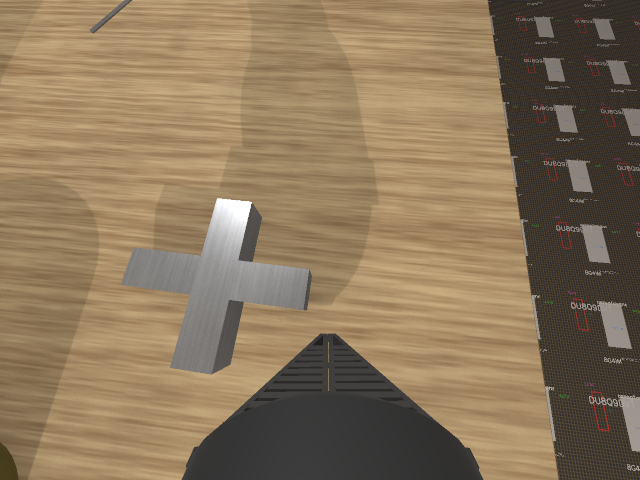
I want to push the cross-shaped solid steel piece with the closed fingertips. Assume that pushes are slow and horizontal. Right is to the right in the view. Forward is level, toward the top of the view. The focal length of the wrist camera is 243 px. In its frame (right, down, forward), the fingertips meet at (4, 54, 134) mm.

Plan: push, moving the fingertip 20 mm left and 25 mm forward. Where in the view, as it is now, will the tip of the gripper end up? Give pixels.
(293, 291)

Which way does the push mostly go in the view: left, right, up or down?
up

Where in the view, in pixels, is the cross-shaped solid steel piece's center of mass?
(223, 280)

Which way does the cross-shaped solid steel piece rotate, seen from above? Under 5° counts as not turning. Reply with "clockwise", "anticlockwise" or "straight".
anticlockwise

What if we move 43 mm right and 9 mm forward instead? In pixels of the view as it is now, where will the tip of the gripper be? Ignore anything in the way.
(405, 320)
